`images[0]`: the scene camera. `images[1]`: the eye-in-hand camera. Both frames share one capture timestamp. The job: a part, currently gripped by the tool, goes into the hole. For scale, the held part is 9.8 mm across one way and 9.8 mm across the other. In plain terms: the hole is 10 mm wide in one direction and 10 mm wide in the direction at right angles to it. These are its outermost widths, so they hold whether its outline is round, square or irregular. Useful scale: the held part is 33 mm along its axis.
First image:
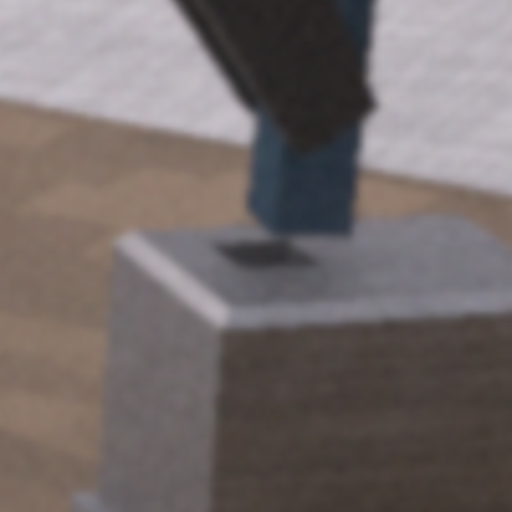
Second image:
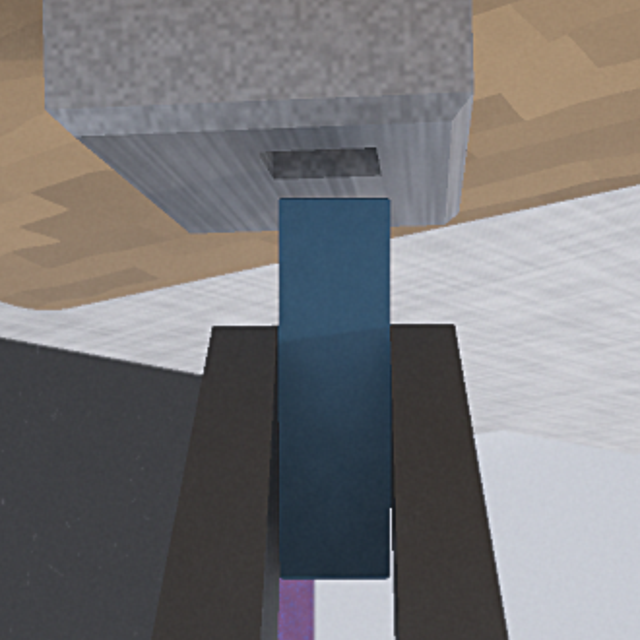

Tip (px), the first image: (298, 225)
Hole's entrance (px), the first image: (263, 254)
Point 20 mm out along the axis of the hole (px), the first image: (275, 81)
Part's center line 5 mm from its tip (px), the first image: (303, 183)
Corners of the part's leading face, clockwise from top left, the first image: (244, 212), (323, 212), (353, 238), (272, 239)
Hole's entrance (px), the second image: (322, 164)
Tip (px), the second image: (335, 207)
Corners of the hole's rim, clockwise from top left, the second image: (256, 152), (376, 147), (381, 175), (273, 179)
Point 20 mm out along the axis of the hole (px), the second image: (327, 392)
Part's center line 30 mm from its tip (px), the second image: (336, 533)
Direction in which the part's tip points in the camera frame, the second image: [0.00, -1.00, -0.02]
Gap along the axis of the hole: 2.8 mm
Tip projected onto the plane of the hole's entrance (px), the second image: (335, 176)
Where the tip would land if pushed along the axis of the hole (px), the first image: (297, 250)
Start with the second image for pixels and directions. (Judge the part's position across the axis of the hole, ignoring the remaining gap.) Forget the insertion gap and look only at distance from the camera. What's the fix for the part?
Move it toward the camera.
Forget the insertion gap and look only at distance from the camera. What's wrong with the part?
Too far from the camera.
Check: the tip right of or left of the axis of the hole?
Right
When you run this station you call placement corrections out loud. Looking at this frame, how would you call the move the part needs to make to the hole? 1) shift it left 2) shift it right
1
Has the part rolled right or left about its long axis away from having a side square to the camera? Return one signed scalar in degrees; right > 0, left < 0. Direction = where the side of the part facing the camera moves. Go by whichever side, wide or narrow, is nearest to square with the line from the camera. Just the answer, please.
-1
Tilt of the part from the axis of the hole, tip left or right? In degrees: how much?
Right, 1°
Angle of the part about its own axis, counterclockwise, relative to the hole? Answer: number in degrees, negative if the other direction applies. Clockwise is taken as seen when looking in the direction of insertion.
-3
